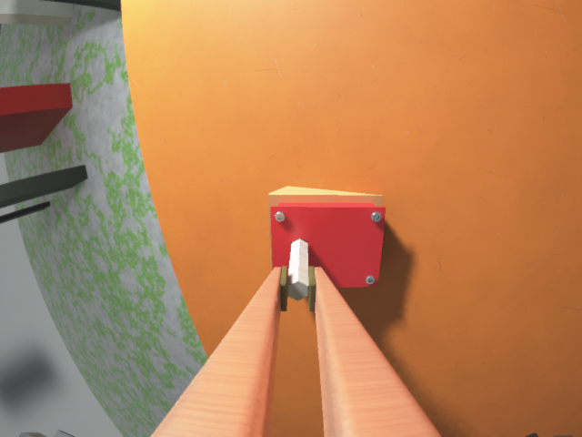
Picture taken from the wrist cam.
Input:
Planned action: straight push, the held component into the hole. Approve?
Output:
Yes. It's lined up and straight, so push it straight in.
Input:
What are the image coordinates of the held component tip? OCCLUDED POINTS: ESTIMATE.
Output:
(299,247)
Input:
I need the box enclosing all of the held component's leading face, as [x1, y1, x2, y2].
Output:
[291, 239, 307, 255]
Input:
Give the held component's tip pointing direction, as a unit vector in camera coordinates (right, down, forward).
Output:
[0.04, -0.30, 0.95]
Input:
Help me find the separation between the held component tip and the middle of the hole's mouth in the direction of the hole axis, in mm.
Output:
0.2 mm
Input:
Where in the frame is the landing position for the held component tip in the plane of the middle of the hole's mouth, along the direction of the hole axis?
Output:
(299,247)
